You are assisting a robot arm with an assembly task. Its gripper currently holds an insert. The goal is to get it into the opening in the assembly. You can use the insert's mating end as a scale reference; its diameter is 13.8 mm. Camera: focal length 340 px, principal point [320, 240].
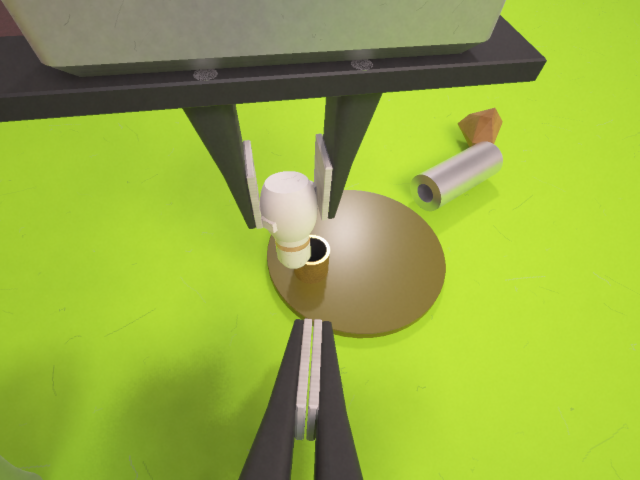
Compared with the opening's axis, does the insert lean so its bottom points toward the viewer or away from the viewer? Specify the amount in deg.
11° toward
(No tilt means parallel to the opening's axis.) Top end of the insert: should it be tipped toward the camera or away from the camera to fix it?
toward
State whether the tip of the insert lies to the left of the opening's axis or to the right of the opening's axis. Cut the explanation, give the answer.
Left
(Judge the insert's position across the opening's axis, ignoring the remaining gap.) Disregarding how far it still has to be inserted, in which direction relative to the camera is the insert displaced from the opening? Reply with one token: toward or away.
toward
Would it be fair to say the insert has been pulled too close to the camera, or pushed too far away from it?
pulled
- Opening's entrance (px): [311, 249]
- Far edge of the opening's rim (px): [310, 238]
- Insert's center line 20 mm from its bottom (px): [290, 221]
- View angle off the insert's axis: 47°
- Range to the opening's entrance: 16.6 cm
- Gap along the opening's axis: 15.6 mm
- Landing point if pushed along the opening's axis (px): [295, 279]
